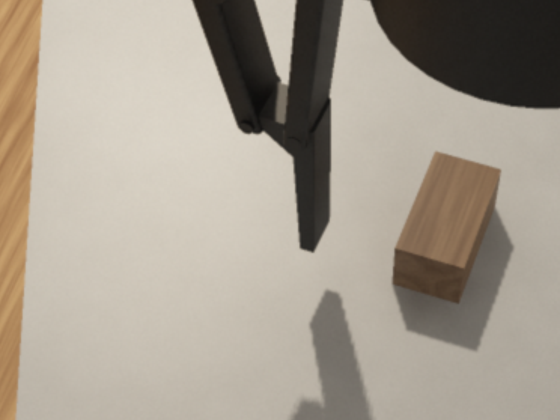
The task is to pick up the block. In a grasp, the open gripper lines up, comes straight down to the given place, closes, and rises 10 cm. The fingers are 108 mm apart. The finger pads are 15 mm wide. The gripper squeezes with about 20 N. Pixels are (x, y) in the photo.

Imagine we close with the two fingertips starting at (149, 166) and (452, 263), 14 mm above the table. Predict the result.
A finger hits the block on the way in.
